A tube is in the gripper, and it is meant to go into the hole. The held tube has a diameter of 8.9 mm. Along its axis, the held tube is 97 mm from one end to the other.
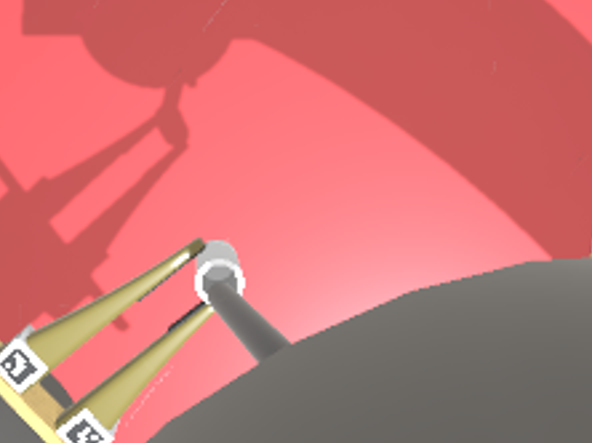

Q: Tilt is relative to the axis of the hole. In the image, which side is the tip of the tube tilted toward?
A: Left
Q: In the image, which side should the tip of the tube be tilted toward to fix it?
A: Right
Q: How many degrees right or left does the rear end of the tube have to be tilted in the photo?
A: 10° left.
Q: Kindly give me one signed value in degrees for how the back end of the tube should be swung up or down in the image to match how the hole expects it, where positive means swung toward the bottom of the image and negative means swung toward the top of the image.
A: +2°
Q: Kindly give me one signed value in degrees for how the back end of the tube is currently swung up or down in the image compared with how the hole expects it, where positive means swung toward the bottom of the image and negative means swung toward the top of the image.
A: -2°
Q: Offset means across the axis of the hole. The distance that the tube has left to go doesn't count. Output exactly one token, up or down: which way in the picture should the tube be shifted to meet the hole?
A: up
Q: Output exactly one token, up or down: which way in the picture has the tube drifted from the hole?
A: down
